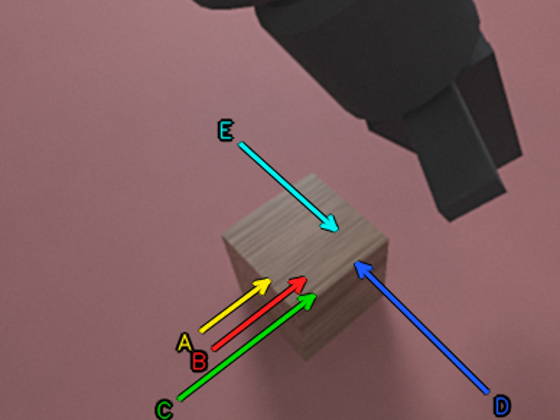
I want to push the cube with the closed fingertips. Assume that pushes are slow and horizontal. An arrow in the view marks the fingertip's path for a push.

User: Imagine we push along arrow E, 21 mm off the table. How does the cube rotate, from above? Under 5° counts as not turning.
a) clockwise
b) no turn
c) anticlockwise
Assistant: a
